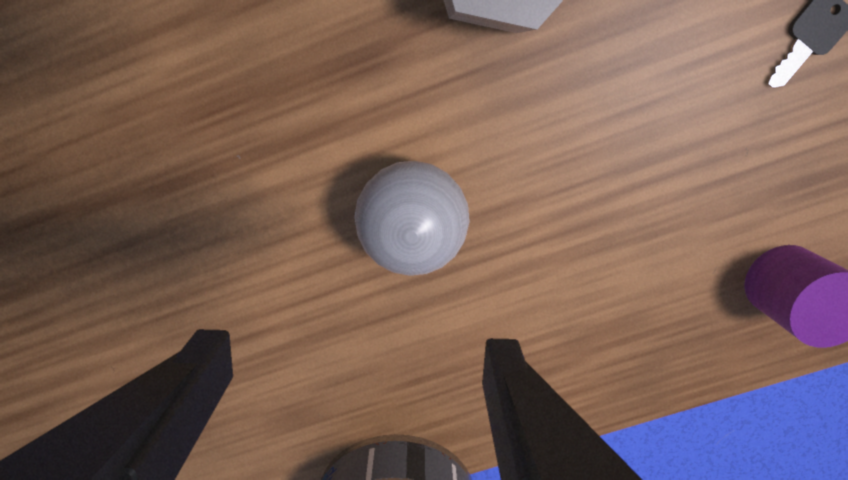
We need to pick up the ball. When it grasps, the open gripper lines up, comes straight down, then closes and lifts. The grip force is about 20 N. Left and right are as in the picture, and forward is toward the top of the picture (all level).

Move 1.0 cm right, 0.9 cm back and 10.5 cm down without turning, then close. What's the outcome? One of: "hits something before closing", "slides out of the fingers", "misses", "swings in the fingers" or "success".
success

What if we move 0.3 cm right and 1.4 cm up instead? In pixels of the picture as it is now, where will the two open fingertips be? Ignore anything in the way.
(220, 395) and (506, 404)

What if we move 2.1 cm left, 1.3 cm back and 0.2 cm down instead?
(142, 401) and (382, 408)
